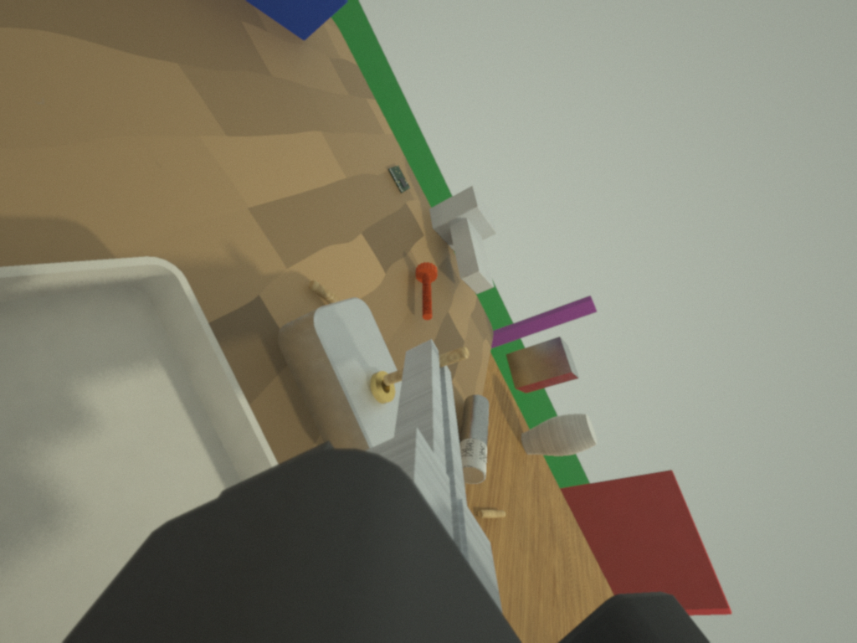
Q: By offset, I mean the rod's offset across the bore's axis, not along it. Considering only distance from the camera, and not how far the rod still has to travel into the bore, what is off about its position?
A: It is too close to the camera
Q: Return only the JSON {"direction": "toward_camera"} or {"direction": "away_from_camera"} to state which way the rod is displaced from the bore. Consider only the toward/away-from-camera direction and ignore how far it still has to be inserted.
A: {"direction": "toward_camera"}
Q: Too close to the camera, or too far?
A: Too close.
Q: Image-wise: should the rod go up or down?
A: Down
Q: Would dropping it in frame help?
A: Yes
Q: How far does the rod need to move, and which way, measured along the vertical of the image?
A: 2.6 mm toward the bottom
